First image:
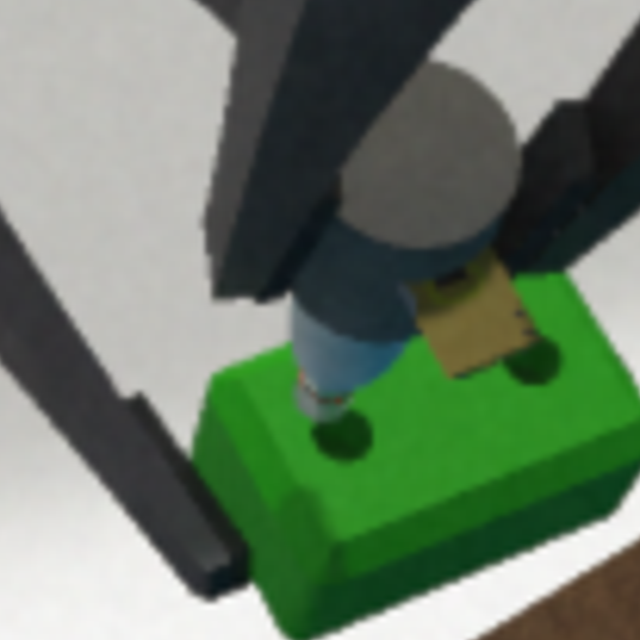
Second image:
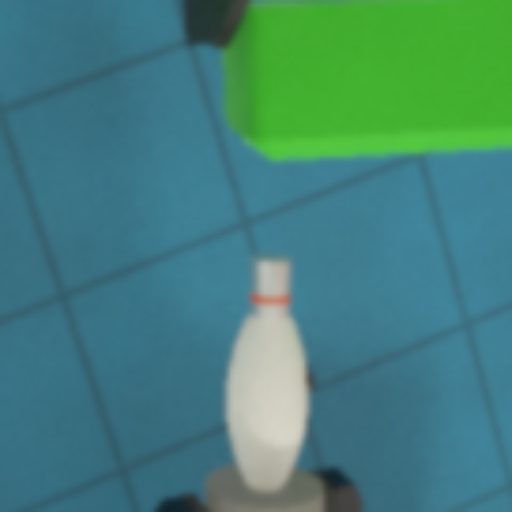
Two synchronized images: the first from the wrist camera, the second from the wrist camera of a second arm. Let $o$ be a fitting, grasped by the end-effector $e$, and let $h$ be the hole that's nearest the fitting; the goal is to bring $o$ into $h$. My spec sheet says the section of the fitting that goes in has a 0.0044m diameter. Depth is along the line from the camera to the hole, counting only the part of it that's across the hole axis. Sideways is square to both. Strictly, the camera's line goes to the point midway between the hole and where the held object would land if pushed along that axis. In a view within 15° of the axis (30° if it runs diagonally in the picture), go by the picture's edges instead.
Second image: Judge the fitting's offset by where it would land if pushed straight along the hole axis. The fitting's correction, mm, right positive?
4 mm
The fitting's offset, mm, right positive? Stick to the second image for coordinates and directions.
-4 mm
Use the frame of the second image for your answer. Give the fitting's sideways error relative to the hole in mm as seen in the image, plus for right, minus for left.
-4 mm
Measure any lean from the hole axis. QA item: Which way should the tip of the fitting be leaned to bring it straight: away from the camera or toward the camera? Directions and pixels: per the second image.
The tip should be leaned 3.0° away from the camera.
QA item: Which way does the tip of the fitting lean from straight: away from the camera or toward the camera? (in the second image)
The tip leans 3.0° toward the camera.
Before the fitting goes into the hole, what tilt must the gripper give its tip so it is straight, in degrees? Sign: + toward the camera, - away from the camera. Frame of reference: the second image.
-3.0°
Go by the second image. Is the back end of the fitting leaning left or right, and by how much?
Left, 3.8°
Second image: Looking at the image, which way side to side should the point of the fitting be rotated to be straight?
Left
